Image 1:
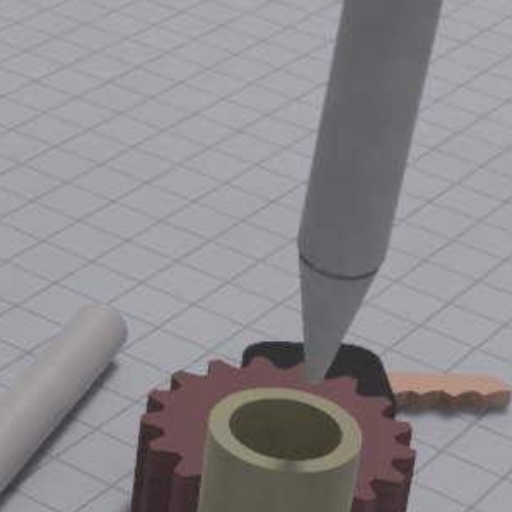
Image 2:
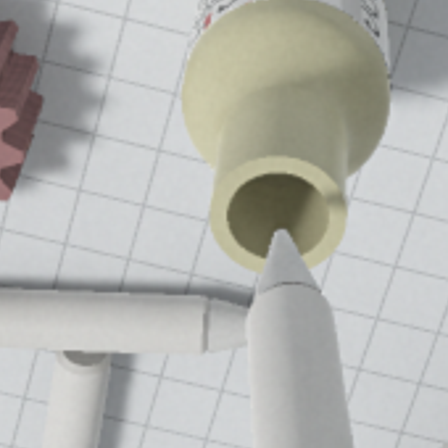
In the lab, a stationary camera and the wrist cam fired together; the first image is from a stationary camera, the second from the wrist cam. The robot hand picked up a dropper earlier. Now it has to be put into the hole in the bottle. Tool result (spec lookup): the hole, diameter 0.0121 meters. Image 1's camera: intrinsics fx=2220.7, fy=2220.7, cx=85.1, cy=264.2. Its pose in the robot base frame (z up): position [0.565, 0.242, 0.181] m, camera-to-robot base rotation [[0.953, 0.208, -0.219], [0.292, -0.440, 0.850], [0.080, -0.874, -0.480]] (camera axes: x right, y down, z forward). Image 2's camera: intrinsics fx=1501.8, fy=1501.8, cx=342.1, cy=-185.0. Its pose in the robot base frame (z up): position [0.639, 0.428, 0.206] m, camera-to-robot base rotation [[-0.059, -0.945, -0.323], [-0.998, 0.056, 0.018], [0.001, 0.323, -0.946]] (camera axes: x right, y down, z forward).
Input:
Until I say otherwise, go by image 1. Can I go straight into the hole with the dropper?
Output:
No. Swing the dropper's back end 2° left and 6° farther from the camera, pivoting on its tip. Move the dropper 0.2 cm left. Then slide it straight in.
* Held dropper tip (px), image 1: [313, 379]
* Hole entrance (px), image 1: [285, 428]
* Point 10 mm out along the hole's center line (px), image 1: [297, 348]
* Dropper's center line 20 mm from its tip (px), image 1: [346, 221]
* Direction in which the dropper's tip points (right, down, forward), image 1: [-0.11, 0.81, 0.57]
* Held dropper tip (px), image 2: [281, 235]
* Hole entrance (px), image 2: [278, 216]
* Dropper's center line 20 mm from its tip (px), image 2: [292, 341]
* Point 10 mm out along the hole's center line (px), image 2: [274, 268]
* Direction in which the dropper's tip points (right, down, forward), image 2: [-0.09, -0.26, 0.96]
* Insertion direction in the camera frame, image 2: [0.00, -0.32, 0.95]
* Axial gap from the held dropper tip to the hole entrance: 0.7 cm
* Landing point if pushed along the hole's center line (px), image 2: [283, 199]
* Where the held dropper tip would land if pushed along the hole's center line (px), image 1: [305, 437]
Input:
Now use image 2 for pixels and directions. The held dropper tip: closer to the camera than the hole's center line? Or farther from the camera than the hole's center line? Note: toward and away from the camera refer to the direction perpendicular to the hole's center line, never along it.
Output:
Closer
